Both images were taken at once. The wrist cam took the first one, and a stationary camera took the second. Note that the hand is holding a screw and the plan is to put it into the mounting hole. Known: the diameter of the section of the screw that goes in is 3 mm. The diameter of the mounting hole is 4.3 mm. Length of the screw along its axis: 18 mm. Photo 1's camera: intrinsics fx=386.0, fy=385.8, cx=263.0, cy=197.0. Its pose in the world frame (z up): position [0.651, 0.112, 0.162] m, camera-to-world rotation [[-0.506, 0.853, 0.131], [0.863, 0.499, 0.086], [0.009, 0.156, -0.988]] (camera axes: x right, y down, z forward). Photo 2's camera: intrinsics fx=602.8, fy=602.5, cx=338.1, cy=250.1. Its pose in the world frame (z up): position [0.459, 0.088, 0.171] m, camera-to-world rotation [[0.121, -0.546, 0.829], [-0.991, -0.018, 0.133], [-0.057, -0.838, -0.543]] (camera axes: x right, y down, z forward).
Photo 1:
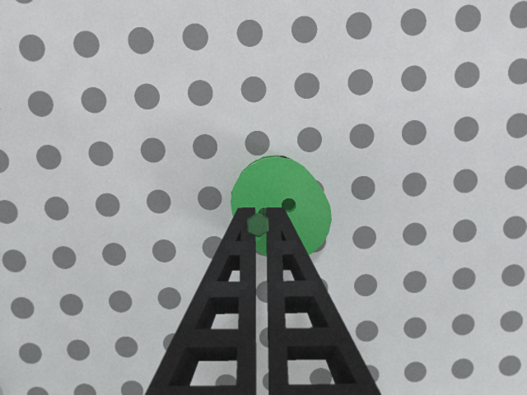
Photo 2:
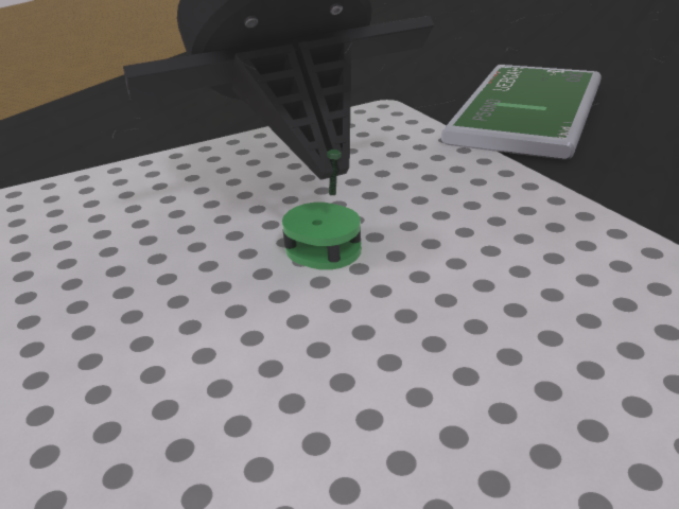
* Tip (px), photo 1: [264, 212]
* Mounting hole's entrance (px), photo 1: [288, 205]
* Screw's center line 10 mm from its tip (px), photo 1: [260, 219]
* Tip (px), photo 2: [332, 194]
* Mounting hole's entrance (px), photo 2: [317, 222]
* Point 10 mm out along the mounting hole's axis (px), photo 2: [315, 200]
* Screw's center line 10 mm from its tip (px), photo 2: [333, 171]
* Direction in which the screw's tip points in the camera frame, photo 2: [-0.04, 0.84, 0.54]
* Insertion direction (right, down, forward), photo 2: [0.06, 0.84, 0.54]
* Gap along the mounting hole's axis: 10.7 mm
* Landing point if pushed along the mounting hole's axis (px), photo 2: [334, 217]
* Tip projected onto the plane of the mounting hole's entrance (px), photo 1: [263, 205]
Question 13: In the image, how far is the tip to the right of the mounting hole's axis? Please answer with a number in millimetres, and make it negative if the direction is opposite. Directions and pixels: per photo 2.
6.9
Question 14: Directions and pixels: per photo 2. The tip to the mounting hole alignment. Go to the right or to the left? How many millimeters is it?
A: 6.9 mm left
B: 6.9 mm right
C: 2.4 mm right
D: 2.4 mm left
A
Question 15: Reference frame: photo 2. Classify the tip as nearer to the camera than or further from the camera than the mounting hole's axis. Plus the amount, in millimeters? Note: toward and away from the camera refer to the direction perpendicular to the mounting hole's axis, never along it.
2.7 mm further
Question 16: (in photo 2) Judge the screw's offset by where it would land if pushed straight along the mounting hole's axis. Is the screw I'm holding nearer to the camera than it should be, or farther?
It's farther than it should be.
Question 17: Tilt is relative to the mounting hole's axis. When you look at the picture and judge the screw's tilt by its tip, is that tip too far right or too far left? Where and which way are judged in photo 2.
The tip is too far left.
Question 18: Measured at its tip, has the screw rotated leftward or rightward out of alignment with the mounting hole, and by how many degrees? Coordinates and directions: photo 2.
Leftward, 6°
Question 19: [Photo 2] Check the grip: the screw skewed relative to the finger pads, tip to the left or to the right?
Left
